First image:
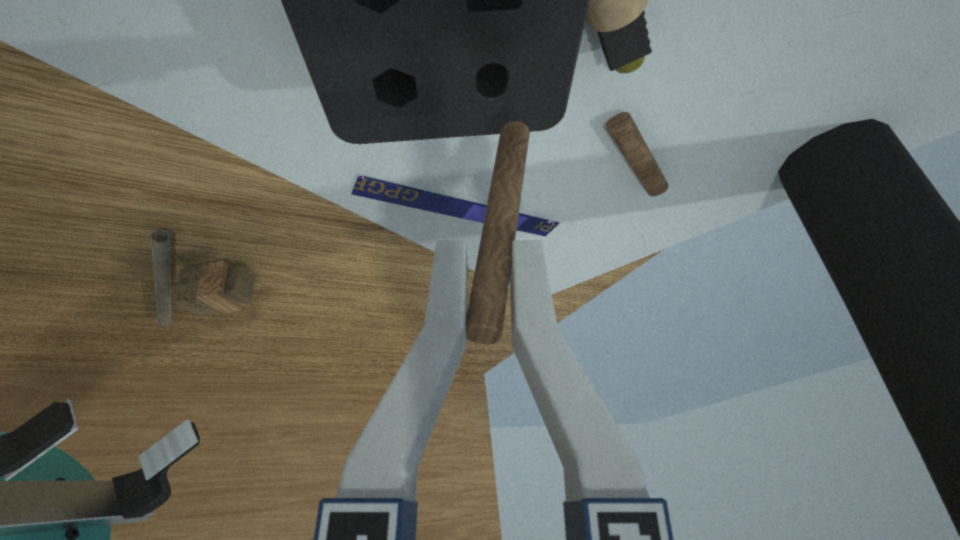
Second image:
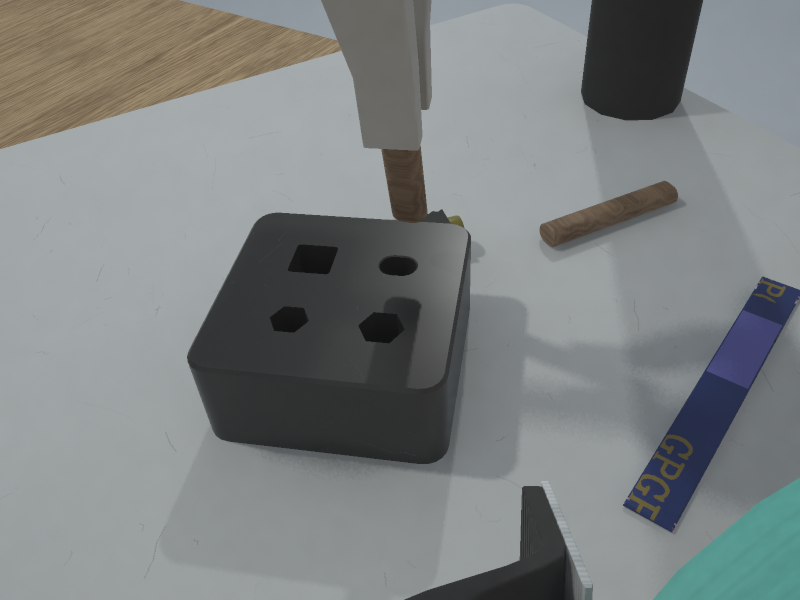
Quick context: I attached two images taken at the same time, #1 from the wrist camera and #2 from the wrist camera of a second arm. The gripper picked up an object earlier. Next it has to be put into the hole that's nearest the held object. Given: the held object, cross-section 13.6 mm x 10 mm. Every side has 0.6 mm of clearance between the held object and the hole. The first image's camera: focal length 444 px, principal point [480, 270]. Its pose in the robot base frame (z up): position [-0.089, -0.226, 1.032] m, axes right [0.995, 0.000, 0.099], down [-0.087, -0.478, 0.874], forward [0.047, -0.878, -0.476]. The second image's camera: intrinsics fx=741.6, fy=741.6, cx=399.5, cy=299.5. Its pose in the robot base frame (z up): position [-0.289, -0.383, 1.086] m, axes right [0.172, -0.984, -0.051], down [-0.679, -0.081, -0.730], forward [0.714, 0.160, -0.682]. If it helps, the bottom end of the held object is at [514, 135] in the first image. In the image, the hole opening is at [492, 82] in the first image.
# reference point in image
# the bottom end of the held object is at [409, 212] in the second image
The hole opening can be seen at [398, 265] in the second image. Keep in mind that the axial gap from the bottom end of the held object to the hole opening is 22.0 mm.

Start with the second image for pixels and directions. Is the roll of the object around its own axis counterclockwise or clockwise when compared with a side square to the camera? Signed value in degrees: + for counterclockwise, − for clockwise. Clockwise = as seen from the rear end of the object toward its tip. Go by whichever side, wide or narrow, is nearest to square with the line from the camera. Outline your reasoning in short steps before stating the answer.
Across its tip, its midline runs from [394, 210] to [425, 215]
Square to the camera, that would run from [393, 215] to [426, 210]
So it's rolled about 21° clockwise
Answer: -21
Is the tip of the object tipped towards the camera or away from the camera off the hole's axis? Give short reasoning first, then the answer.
Tip at [409, 212]
30 mm back along its center line: [402, 157]
If it were straight, that would be at [406, 143]
The difference has a component of 11.2 px towards the camera
At about 1.54 px/mm, that's 11.2 / 1.54 = 7.3 mm
Its rear end leans asin(7.3 / 30) = 14° that way, so its tip points away from the camera
Answer: Away
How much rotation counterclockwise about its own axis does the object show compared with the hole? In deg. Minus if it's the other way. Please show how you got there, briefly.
Across its tip, its midline runs from [394, 210] to [425, 215]
Matched to the hole, that would run from [393, 211] to [426, 213]
So it's rolled about 7° clockwise
Answer: -7
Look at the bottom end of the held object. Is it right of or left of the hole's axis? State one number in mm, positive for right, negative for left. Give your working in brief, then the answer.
Tip at [409, 212], hole at [398, 265]
Gap along the axis ≈ 22.0 mm
Pushed straight in, it lands at [412, 257]
Its miss has a component of 14.4 px right
Scale that way ≈ 2.52 px/mm
Offset = 14.4 / 2.52 = 5.7 mm
Answer: 5.7
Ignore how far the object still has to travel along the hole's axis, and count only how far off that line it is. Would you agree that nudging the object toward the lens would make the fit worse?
No
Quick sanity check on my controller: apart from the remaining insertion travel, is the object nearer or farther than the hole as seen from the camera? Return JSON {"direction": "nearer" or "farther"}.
{"direction": "farther"}
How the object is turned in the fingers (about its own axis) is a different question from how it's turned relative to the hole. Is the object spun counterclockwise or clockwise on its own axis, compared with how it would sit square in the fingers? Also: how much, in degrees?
Clockwise, 7 deg
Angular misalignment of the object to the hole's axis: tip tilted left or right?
Right
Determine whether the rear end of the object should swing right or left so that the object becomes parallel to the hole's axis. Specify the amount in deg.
Right, 3 deg
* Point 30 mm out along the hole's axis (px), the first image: [502, 143]
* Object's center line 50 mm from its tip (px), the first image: [494, 257]
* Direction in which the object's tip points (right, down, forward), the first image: [0.15, -0.86, 0.48]
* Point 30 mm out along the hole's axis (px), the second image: [393, 203]
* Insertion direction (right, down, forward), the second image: [0.05, 0.73, 0.68]
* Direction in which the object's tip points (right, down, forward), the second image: [0.10, 0.54, 0.84]
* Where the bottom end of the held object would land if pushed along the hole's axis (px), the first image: [506, 92]
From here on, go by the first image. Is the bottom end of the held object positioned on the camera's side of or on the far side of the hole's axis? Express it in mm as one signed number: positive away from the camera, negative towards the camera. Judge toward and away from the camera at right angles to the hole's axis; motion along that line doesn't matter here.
5.6
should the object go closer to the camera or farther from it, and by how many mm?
closer to the camera, 5.6 mm
